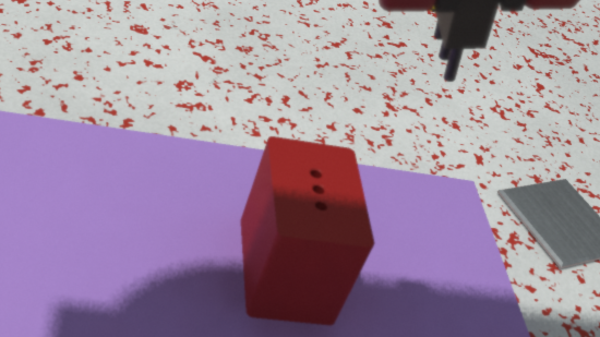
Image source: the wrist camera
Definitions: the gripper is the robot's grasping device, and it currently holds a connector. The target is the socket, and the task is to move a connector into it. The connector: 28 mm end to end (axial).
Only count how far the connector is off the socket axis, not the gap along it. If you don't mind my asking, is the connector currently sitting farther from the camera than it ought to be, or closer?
closer
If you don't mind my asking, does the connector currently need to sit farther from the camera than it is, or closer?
farther
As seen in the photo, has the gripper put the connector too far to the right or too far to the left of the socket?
It has put it too far to the right.
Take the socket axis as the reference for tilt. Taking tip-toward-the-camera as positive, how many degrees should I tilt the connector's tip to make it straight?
14.8 degrees
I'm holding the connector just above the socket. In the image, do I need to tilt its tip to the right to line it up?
No
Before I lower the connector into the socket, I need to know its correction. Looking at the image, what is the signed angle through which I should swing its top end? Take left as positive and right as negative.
-8.9°
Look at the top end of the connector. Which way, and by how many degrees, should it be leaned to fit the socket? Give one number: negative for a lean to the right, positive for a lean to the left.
-8.9°
